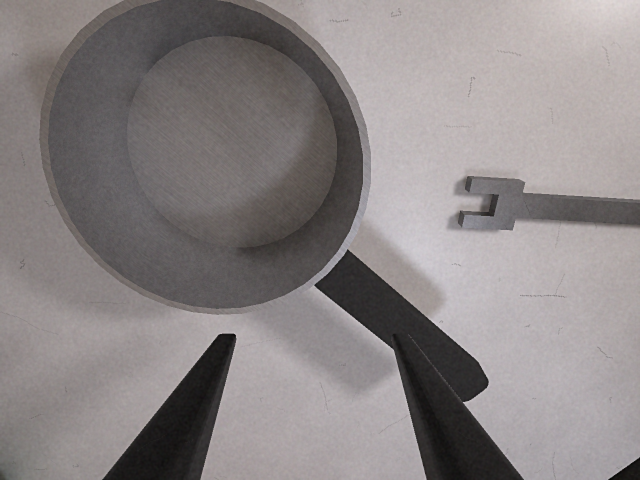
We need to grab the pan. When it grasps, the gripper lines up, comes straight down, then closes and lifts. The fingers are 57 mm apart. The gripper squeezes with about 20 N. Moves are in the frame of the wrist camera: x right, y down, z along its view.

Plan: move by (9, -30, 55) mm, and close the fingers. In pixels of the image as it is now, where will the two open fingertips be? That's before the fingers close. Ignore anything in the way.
(277, 252) and (391, 252)

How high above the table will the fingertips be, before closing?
49 mm

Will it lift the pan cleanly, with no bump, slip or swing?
No.

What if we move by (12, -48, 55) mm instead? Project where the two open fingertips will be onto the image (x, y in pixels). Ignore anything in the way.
(282, 215) and (395, 215)

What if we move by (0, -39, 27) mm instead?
(249, 233) and (380, 234)

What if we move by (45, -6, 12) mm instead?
(356, 314) and (500, 314)

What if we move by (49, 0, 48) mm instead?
(357, 313) and (474, 313)

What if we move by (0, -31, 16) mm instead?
(244, 251) and (384, 251)

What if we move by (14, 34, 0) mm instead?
(275, 430) and (430, 429)

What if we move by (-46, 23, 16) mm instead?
(130, 385) and (271, 385)

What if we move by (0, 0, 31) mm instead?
(250, 320) and (379, 320)
